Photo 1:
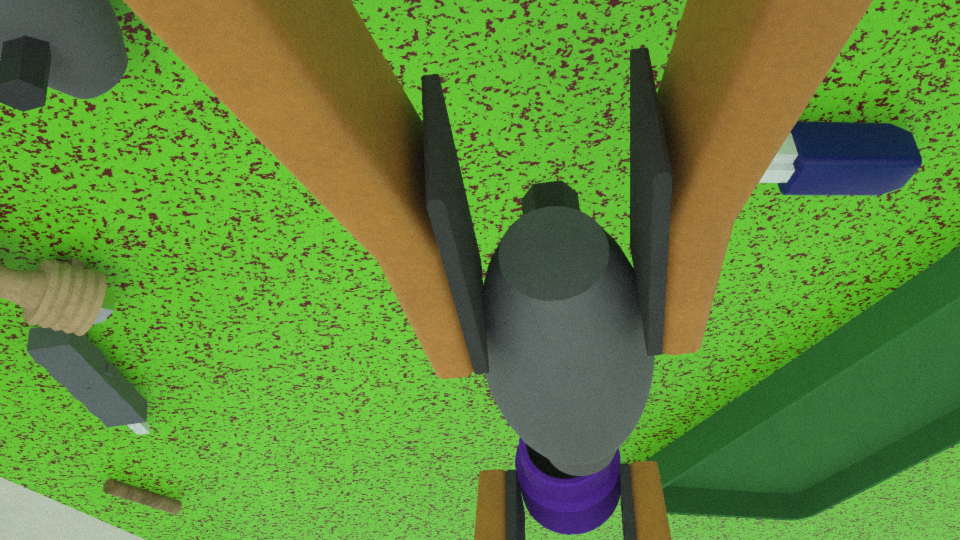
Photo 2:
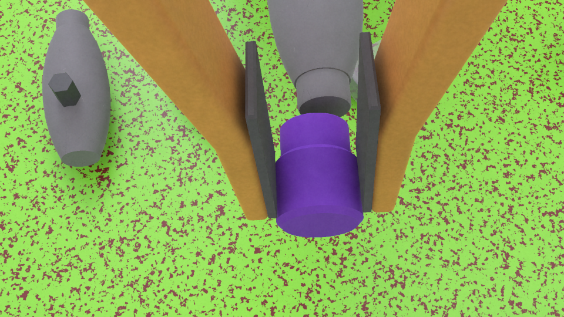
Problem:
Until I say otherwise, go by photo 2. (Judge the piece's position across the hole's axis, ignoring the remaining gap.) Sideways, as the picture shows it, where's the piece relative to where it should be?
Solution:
Too far right
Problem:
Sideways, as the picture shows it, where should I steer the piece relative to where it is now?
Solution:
Further left
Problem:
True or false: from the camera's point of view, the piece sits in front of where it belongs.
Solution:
True
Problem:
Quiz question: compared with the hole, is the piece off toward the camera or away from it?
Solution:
Toward it
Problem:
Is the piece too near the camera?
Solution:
Yes
